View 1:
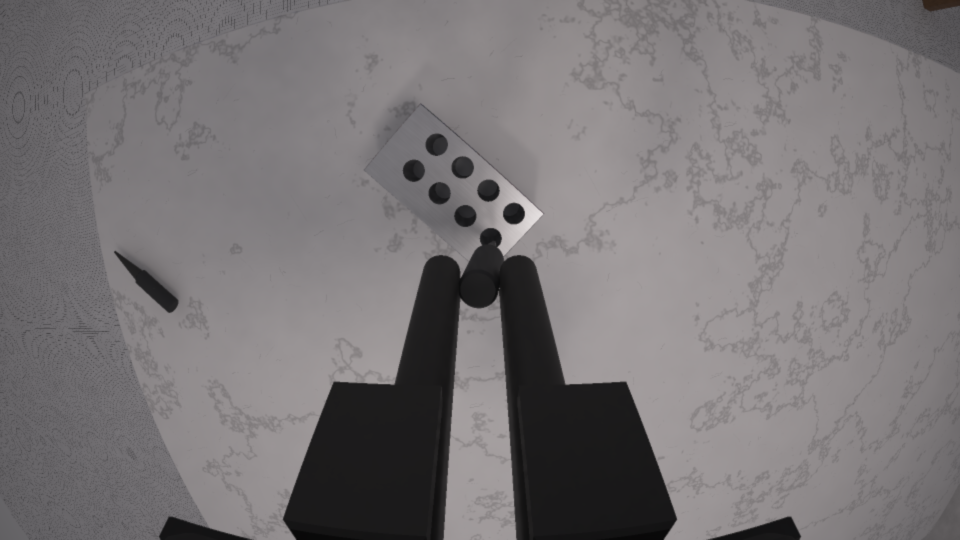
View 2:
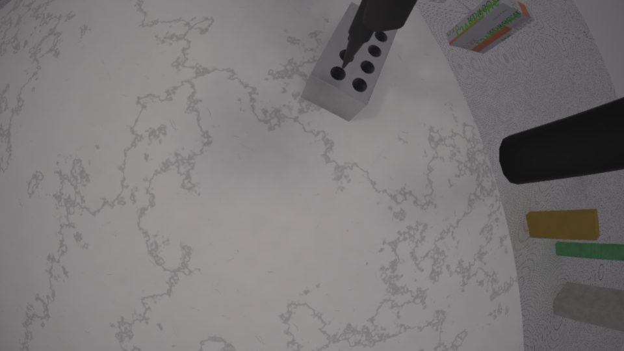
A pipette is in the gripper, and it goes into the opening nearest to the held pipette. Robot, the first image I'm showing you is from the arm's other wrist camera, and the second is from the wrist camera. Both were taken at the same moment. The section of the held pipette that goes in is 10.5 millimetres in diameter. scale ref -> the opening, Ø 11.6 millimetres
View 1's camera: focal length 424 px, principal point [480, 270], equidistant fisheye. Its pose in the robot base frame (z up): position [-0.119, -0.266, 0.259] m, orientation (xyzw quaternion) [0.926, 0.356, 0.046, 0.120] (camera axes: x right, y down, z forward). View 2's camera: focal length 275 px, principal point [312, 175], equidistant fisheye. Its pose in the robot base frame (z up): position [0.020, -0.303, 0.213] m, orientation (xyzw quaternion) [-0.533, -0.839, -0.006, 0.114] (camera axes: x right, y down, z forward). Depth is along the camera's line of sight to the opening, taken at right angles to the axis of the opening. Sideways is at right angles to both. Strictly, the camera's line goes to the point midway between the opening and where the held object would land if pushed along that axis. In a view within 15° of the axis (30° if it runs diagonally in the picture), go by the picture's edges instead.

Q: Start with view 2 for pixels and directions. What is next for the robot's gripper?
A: Swing the pipette's back end 4° to the right and 4° toward the viewer, pivoting on its tip. Move the pipette 0.8 mm to the left and 0.7 mm away from the viewer. Then slide it straight in.
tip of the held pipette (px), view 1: [493, 242]
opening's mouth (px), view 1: [490, 238]
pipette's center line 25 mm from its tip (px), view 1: [489, 253]
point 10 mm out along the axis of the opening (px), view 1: [491, 242]
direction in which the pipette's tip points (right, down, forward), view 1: [0.10, -0.26, 0.96]
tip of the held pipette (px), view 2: [343, 67]
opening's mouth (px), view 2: [338, 73]
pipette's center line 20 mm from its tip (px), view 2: [351, 50]
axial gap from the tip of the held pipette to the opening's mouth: 11.2 mm
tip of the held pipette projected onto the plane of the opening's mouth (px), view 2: [338, 74]
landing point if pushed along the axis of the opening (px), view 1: [492, 238]
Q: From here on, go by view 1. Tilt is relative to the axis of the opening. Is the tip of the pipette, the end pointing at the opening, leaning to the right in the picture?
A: Yes
